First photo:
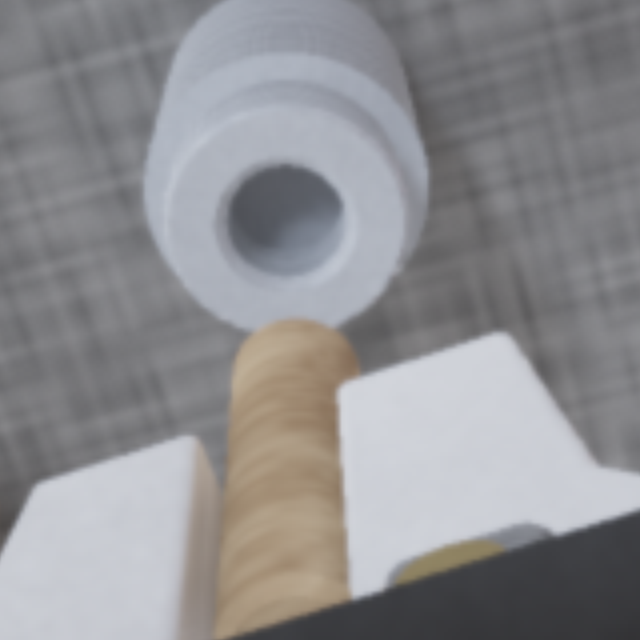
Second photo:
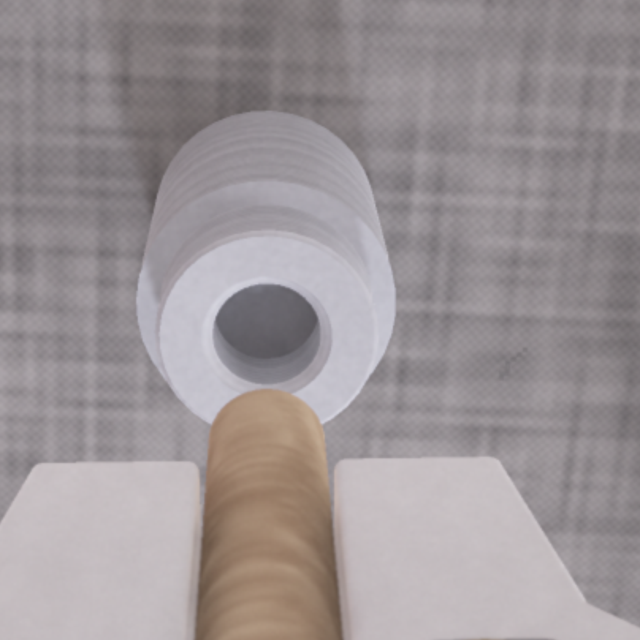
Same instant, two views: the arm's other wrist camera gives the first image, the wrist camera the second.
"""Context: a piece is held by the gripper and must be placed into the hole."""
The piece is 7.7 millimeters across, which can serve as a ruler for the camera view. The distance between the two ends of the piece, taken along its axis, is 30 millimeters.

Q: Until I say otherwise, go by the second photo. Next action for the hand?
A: Shift the piece 1.6 mm away from the viewer. Then push it straight in.
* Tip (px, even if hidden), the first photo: [296, 371]
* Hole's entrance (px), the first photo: [286, 225]
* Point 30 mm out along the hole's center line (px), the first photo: [285, 404]
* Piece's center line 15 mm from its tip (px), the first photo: [297, 489]
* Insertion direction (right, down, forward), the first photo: [-0.02, -0.37, 0.93]
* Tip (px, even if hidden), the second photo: [266, 437]
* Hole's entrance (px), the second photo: [266, 338]
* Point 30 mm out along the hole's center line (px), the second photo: [269, 511]
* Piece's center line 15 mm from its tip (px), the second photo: [267, 546]
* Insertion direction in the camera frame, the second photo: [-0.02, -0.37, 0.93]
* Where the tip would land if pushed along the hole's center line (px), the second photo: [265, 320]
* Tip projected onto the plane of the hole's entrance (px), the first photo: [295, 244]
